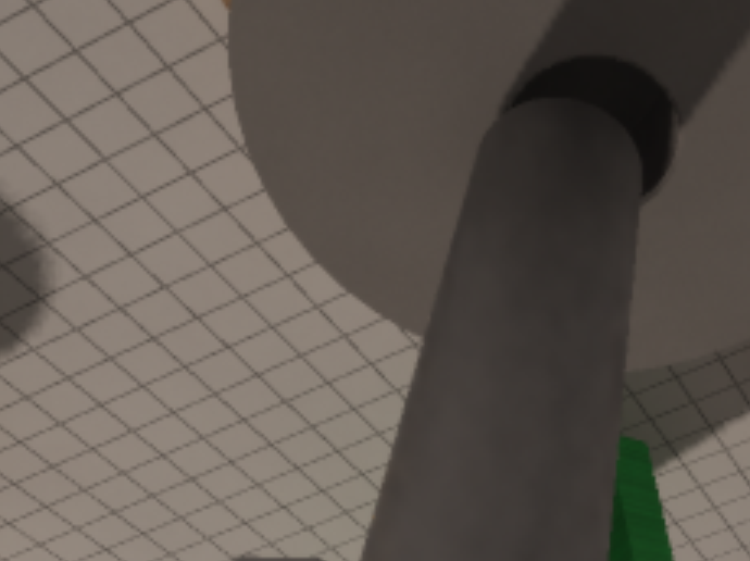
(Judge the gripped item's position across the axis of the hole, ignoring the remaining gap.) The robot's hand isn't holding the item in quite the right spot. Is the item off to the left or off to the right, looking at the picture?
It's off to the left.
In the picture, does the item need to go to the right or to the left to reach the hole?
It needs to go to the right.
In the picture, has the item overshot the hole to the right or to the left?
It has overshot to the left.
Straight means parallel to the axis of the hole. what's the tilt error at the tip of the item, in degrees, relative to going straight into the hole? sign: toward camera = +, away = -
-3°
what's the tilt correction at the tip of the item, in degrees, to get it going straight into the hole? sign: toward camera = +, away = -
+3°
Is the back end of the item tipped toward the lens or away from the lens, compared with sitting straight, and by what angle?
Toward the lens, 3°
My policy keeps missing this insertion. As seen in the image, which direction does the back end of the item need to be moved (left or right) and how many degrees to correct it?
Right, 6 degrees
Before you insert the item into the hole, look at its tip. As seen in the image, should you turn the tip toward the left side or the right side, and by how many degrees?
The left side, 6 degrees
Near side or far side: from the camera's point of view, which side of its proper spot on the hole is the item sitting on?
Far side
